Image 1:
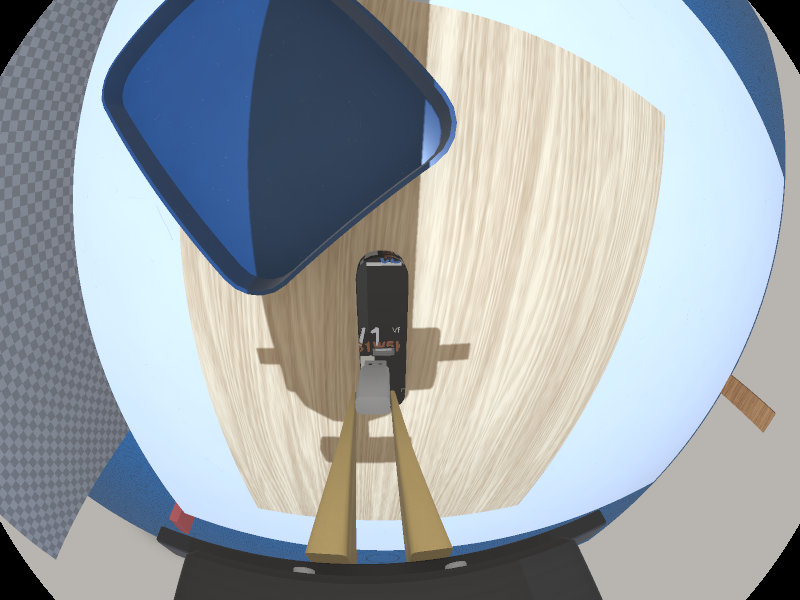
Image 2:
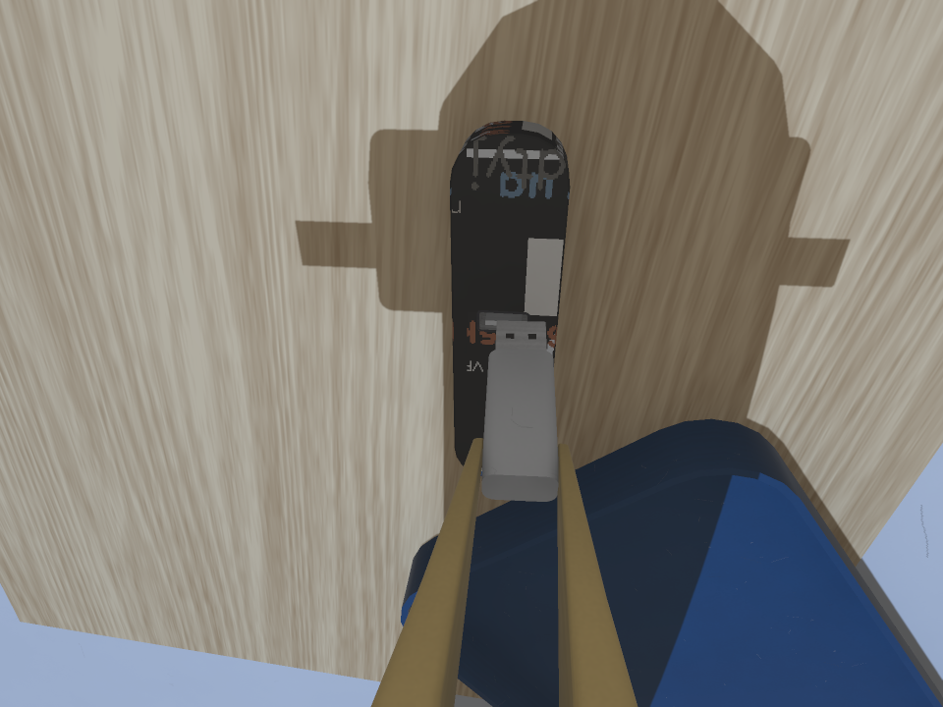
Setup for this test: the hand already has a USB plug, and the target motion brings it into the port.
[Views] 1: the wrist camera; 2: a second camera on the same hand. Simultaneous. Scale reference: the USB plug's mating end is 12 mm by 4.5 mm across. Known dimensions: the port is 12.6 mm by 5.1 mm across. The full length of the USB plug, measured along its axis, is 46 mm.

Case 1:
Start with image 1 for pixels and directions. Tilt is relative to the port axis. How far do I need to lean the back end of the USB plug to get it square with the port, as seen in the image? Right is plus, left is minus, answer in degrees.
2°
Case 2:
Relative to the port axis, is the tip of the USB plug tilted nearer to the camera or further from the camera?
further
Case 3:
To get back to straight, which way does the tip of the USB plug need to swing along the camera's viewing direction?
Toward the camera
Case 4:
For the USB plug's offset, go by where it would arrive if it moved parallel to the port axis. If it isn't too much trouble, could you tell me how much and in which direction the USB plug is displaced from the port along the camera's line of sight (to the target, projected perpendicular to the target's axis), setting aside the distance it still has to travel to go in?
3 mm away from the camera
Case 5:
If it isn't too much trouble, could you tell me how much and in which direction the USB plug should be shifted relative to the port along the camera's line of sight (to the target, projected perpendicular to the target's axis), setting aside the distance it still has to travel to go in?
3 mm toward the camera
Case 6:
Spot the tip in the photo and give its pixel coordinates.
(375, 363)
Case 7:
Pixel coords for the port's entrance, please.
(383, 351)
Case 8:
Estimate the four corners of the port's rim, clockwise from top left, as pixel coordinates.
(372, 348), (394, 347), (394, 355), (372, 355)
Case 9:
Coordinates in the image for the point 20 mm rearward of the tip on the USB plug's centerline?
(374, 379)
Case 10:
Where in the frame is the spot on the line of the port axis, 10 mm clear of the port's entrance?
(384, 361)
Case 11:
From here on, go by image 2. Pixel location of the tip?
(520, 327)
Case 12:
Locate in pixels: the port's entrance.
(503, 322)
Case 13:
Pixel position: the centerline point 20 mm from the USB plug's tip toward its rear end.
(520, 386)
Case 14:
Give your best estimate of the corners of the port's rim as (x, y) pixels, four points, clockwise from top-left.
(479, 312), (527, 314), (526, 331), (479, 329)
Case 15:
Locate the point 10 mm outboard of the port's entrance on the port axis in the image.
(500, 341)
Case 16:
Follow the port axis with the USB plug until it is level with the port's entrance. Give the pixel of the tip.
(521, 312)
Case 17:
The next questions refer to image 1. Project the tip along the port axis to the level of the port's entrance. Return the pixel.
(375, 356)
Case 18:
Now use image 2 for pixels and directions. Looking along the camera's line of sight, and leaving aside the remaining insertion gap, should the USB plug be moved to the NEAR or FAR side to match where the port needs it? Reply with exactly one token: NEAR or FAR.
FAR
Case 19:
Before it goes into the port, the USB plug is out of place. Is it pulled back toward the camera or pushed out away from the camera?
Pulled back
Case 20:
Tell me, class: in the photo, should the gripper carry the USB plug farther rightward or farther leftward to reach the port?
It should carry it farther leftward.
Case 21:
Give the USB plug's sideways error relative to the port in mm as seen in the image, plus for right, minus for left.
+5 mm
